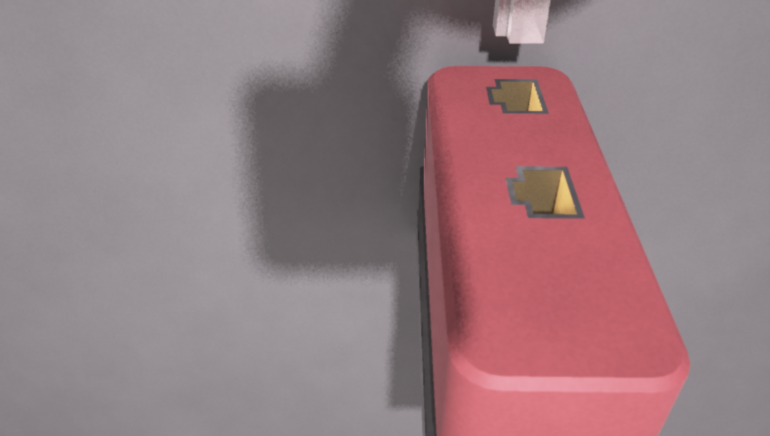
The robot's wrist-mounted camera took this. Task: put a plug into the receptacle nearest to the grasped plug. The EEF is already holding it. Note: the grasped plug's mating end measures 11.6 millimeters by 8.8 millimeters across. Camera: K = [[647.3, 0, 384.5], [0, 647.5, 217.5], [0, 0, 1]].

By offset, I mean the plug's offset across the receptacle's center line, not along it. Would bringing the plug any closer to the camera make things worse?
No
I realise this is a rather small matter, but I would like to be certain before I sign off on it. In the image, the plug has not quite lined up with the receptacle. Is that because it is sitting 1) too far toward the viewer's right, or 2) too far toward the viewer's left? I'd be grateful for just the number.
2
